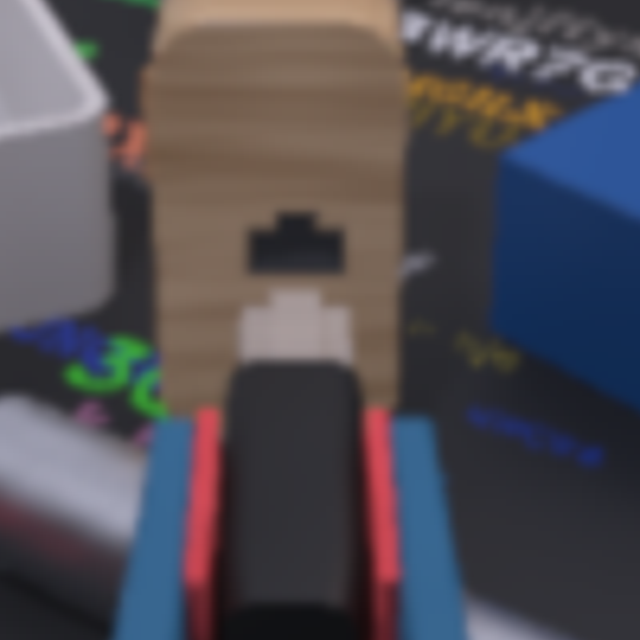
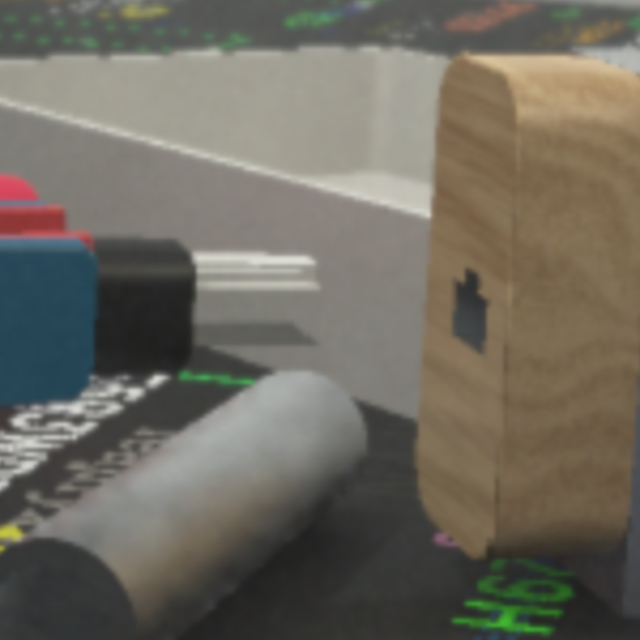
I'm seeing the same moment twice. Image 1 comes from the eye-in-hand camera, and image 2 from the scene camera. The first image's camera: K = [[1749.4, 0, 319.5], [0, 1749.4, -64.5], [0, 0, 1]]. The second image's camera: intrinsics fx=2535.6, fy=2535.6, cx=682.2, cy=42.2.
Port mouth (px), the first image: (296, 251)
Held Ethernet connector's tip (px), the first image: (296, 332)
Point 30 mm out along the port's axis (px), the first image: (296, 403)
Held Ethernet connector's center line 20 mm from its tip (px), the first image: (293, 445)
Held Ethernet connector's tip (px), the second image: (310, 306)
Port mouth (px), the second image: (469, 316)
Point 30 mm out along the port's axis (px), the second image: (221, 322)
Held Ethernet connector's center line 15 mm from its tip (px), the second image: (181, 306)
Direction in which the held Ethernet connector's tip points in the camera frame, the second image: [0.92, 0.04, 0.40]
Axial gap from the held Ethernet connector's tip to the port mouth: 20 mm
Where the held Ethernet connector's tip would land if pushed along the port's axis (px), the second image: (470, 302)
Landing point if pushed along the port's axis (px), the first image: (295, 238)
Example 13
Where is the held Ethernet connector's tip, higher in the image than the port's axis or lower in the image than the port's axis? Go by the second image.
Higher
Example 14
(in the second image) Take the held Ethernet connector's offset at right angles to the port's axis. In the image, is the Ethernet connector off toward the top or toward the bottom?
Top
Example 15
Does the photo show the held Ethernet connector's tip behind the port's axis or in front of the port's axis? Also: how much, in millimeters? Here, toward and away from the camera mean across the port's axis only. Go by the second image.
0 mm
